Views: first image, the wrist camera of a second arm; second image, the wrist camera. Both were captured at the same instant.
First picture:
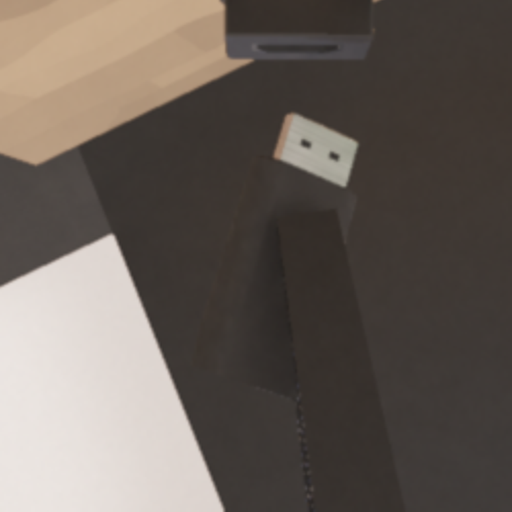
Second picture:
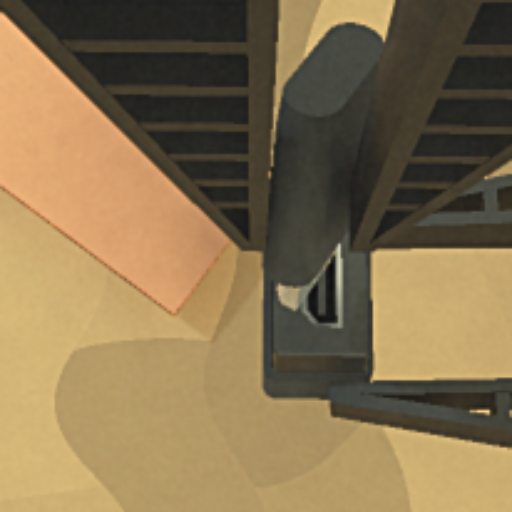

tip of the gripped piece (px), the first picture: (320,128)
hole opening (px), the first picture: (297,48)
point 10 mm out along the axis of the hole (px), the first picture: (297,103)
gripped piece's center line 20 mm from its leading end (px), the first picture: (288,235)
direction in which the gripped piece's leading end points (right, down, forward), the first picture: [0.30, -0.90, 0.31]
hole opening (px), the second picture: (321,282)
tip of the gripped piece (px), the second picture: (304,275)
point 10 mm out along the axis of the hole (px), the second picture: (325,261)
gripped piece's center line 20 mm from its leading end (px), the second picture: (316,193)
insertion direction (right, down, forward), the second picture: [0.00, 0.37, 0.93]
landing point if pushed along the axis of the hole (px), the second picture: (300,304)
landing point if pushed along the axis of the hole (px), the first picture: (319,53)
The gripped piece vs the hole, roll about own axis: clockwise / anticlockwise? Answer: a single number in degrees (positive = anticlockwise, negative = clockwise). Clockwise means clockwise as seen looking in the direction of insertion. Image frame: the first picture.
-29.3
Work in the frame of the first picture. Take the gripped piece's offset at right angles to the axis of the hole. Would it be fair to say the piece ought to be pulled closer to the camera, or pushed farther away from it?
pulled
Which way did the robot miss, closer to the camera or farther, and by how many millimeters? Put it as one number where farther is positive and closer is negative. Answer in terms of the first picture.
+3.9 mm
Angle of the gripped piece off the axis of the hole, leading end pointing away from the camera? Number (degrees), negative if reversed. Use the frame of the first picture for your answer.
+3.7
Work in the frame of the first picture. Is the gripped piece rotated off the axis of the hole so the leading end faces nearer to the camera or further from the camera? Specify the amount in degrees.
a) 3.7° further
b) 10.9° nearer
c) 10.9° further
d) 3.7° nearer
a
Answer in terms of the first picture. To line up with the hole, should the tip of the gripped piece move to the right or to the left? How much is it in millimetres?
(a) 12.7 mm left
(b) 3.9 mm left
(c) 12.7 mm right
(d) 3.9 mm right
b
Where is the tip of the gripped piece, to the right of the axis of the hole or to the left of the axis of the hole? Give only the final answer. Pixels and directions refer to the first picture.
right
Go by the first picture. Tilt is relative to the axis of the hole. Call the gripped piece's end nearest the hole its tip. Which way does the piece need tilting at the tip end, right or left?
Left
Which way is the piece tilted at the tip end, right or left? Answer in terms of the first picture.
Right
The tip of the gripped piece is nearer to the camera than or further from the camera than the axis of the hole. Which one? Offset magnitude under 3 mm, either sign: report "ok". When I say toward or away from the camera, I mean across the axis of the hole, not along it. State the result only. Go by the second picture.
nearer
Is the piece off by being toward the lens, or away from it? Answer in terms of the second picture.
Toward the lens, 4.6 mm.
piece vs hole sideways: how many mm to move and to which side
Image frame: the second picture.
3.1 mm, right
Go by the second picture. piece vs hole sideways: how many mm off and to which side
3.1 mm, left
